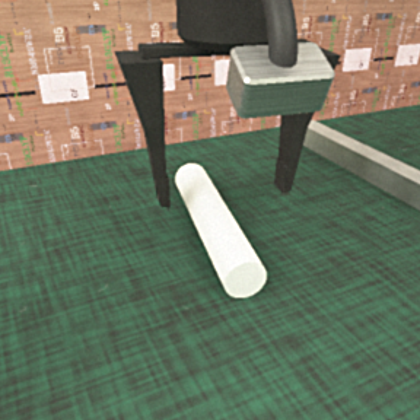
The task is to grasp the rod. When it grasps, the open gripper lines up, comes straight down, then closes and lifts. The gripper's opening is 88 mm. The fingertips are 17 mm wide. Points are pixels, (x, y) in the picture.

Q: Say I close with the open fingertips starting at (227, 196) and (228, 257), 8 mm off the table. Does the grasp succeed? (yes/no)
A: no
